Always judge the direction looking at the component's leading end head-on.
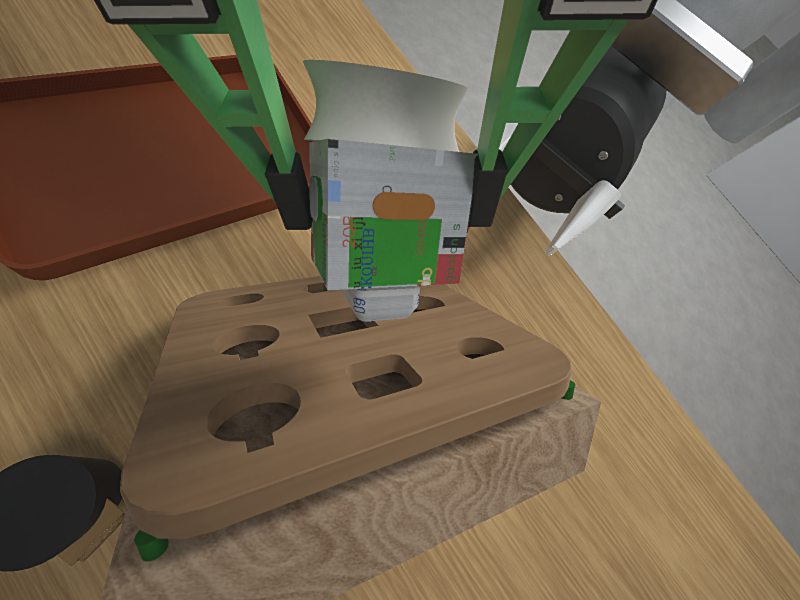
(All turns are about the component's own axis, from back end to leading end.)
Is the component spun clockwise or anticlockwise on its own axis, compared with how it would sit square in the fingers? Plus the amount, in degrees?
Clockwise, 20 degrees
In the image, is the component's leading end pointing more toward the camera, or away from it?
Away
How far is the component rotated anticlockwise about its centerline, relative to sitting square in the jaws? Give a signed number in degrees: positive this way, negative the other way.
-20
